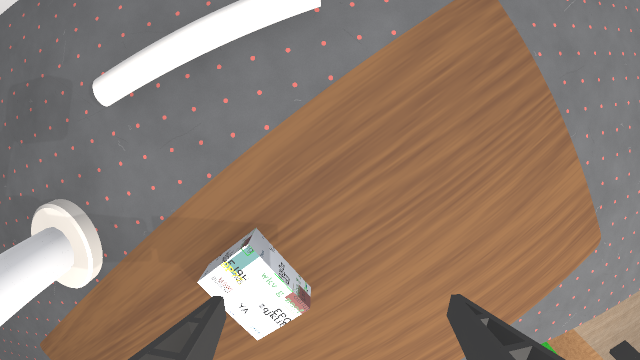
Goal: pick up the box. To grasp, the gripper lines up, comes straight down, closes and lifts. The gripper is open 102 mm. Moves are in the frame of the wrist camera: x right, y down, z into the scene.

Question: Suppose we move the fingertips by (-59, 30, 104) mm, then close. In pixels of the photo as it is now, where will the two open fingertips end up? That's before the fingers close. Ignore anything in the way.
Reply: (194, 288) and (320, 294)

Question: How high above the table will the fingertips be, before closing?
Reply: 24 mm

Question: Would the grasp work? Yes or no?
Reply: Yes

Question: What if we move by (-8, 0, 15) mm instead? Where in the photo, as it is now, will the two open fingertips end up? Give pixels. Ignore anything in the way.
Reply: (218, 295) and (424, 296)

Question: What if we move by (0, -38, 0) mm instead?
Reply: (220, 224) and (454, 225)
